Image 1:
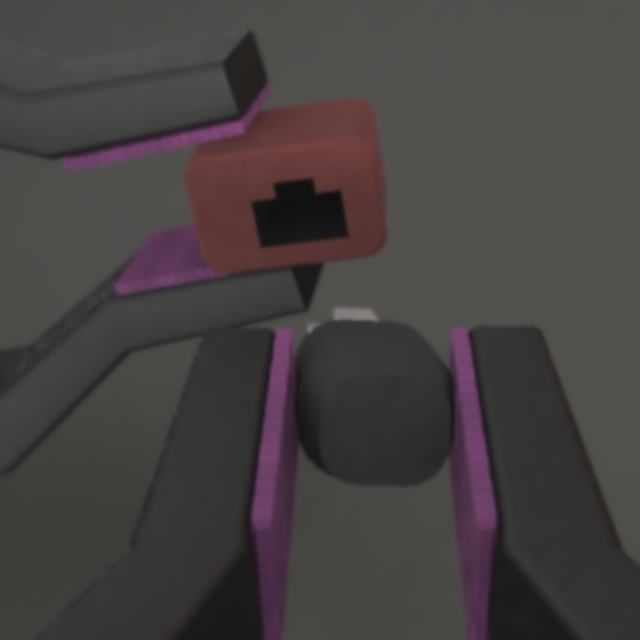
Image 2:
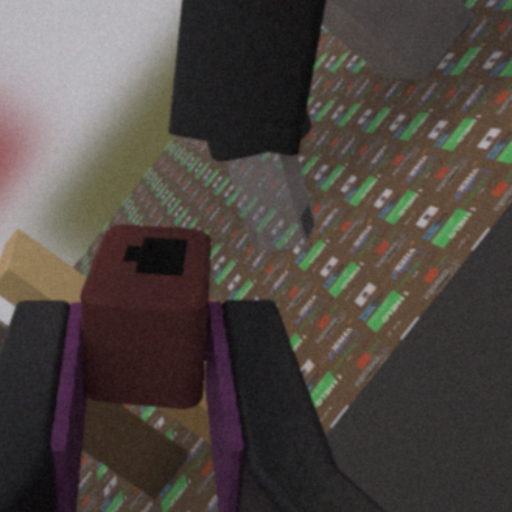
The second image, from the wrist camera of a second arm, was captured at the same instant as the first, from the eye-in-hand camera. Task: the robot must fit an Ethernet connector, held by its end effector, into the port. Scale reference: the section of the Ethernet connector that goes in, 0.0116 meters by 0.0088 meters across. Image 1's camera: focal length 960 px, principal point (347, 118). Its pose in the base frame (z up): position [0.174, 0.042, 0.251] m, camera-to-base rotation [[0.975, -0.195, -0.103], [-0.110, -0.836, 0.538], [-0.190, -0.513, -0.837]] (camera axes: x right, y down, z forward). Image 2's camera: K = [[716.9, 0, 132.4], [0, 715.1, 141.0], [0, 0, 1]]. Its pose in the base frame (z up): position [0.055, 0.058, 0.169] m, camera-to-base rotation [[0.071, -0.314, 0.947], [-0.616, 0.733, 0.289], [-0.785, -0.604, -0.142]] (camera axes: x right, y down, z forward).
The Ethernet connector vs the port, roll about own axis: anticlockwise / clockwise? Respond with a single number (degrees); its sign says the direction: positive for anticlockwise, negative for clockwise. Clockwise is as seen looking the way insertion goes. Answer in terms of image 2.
-13
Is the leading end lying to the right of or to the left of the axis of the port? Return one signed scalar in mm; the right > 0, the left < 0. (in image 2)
19.1
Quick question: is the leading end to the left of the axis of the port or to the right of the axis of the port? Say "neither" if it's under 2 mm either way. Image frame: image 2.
Right
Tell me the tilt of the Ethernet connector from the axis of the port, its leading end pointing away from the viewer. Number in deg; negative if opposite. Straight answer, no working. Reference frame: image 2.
-11
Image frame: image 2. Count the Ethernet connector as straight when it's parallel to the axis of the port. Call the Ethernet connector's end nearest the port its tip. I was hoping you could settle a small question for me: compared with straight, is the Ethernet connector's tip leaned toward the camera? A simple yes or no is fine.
Yes
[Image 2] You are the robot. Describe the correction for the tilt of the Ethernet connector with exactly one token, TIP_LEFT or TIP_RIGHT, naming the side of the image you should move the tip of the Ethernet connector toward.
TIP_LEFT
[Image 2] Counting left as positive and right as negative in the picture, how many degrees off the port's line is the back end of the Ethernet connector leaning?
19°
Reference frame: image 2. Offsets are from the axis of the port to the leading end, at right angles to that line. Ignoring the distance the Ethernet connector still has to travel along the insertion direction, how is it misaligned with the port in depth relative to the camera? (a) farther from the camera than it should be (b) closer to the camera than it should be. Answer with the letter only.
a
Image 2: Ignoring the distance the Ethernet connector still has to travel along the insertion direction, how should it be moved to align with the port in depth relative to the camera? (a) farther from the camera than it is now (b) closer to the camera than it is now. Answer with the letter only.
b
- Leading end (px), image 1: (350, 348)
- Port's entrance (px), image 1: (300, 219)
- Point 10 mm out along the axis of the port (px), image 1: (294, 255)
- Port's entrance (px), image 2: (162, 255)
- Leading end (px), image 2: (290, 239)
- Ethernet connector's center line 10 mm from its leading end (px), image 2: (272, 176)
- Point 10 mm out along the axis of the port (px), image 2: (163, 194)
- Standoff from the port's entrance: 2.2 mm
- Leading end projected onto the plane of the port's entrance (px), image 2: (289, 252)
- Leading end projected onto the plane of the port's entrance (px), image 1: (350, 339)
